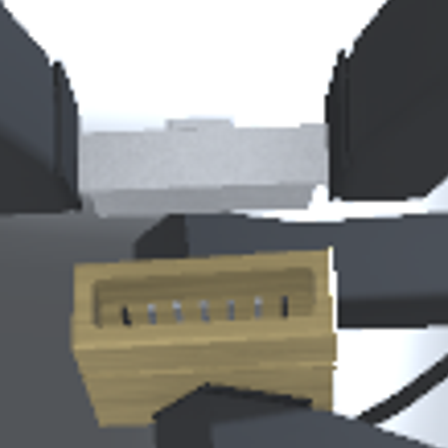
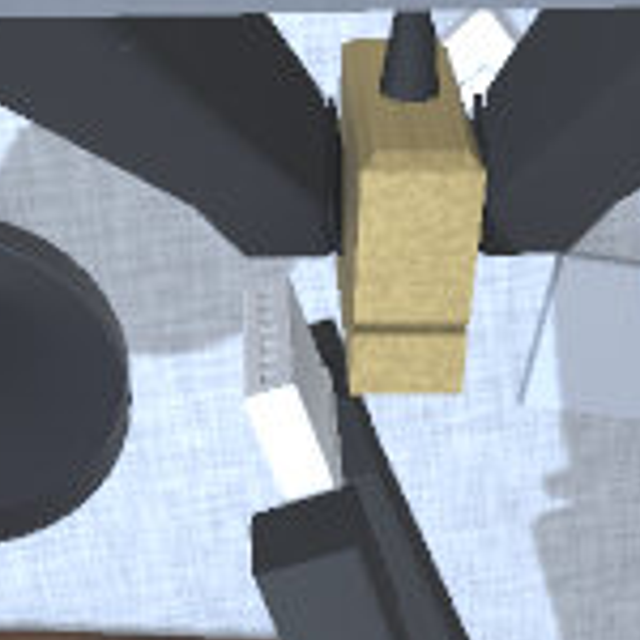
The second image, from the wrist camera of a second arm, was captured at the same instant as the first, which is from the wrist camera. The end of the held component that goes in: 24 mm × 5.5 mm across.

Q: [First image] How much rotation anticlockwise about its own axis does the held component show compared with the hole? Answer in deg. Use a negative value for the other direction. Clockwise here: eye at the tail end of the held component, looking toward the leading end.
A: 0
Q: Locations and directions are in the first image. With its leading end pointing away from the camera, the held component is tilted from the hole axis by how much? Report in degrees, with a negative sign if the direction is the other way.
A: 20
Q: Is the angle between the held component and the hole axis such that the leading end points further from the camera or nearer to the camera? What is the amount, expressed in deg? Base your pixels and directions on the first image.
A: 20° further
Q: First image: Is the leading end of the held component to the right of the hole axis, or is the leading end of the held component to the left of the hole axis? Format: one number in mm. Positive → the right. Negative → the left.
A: 1.7
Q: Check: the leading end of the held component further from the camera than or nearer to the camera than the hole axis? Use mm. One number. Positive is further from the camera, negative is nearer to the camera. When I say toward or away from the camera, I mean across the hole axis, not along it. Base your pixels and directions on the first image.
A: 12.7
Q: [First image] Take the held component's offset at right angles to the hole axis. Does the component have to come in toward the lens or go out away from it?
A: in
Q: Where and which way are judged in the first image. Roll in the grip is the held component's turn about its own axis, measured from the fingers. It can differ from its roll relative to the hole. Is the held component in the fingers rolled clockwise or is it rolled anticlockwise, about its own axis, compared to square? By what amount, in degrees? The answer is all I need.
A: 0°
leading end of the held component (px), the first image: [203, 189]
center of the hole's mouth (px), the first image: [202, 297]
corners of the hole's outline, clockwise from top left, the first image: [92, 279], [313, 266], [315, 315], [92, 328]
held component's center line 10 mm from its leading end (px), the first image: [202, 168]
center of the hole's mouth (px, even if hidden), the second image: [392, 318]
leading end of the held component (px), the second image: [267, 333]
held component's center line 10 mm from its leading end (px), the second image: [298, 412]
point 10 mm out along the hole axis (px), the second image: [386, 400]
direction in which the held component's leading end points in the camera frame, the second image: [-0.29, -0.76, -0.59]
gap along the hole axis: 1.6 mm
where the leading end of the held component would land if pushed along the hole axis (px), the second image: [267, 319]
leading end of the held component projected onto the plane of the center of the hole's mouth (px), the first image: [204, 197]
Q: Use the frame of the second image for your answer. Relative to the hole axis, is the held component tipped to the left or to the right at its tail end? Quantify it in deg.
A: 20° right
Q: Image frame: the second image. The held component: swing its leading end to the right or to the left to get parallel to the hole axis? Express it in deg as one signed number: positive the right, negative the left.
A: 20
